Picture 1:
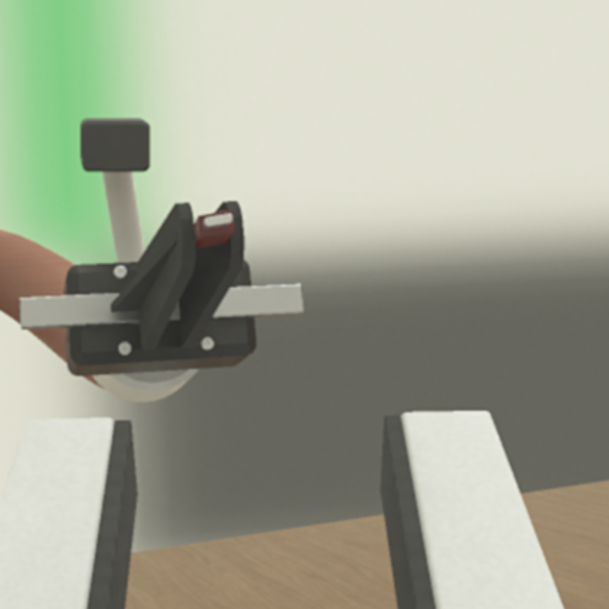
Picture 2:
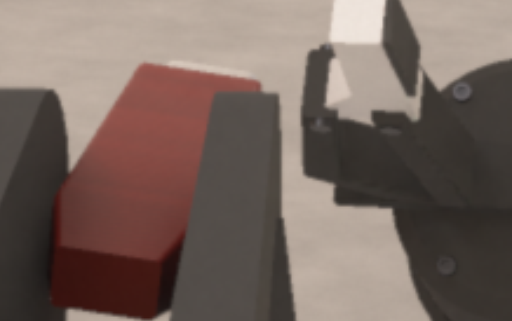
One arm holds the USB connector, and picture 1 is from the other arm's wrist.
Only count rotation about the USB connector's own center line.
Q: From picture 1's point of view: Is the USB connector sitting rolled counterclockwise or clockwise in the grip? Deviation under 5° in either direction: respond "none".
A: counterclockwise
